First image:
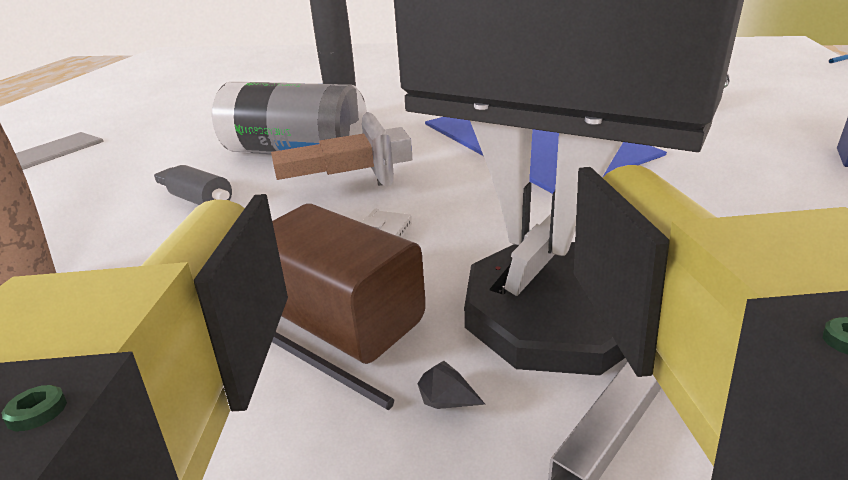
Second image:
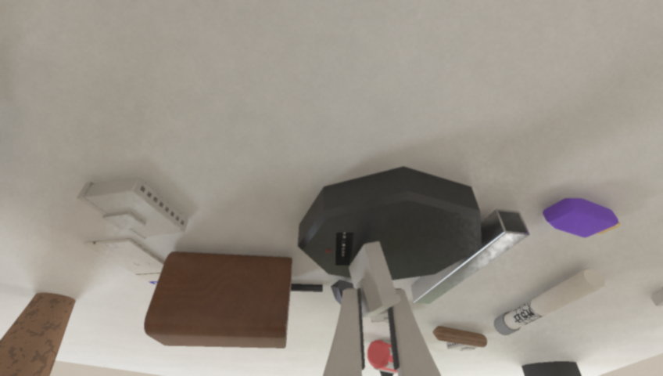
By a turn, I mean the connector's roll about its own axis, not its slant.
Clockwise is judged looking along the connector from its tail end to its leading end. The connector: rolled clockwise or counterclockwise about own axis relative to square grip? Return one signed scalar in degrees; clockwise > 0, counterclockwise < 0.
+9

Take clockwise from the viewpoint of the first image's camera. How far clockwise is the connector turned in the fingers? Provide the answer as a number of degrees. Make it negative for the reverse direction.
+9
